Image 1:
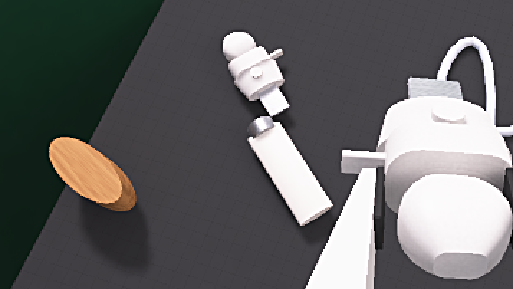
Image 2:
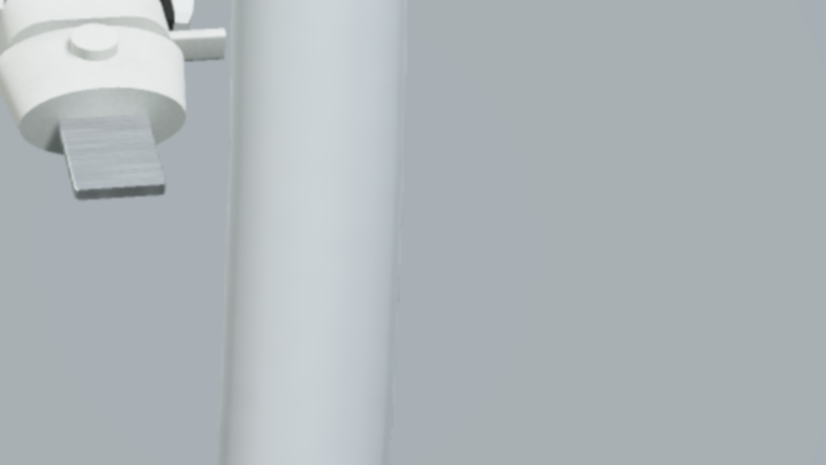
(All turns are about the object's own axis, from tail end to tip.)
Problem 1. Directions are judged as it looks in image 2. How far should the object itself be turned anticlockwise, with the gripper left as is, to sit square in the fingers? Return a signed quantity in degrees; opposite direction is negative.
-7
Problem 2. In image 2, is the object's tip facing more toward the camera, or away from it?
toward
